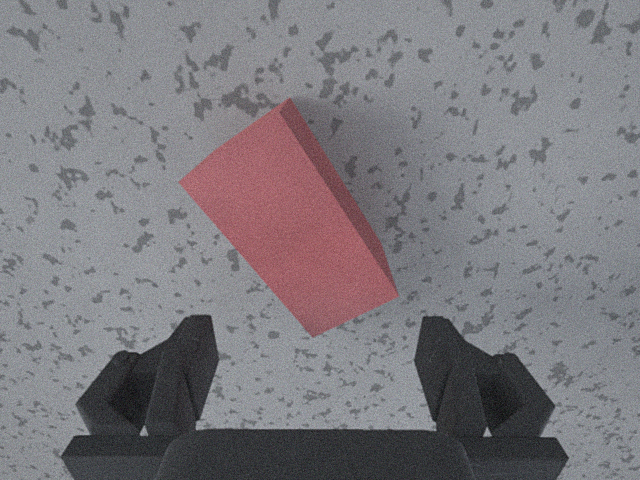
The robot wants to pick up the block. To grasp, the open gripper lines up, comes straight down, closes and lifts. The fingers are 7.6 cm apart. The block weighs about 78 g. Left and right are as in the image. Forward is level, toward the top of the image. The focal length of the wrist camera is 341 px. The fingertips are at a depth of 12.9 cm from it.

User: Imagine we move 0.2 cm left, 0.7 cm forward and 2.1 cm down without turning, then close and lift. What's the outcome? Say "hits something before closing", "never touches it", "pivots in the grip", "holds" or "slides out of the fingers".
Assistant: slides out of the fingers

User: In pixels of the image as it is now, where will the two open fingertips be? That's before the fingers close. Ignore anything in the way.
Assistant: [222, 288] and [402, 290]

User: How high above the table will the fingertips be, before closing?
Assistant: 1.1 cm

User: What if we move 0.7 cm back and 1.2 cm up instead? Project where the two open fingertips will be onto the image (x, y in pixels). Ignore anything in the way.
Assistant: [209, 377] and [423, 378]

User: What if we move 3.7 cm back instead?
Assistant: [228, 402] and [406, 403]
